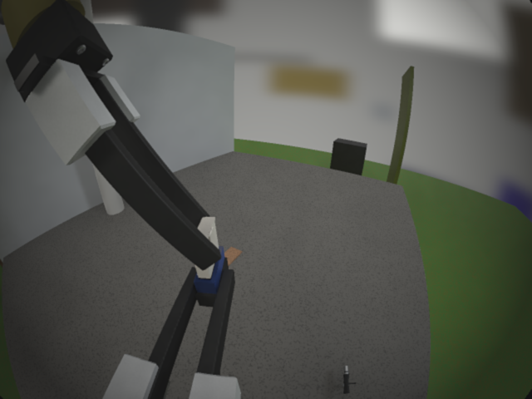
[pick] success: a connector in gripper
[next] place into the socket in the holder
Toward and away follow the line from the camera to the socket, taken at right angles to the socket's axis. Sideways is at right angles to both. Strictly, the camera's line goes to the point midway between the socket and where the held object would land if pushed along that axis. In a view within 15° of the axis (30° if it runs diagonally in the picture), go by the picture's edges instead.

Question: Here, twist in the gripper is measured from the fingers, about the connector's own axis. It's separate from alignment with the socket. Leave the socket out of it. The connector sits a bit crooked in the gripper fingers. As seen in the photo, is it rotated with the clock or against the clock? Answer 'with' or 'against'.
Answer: with
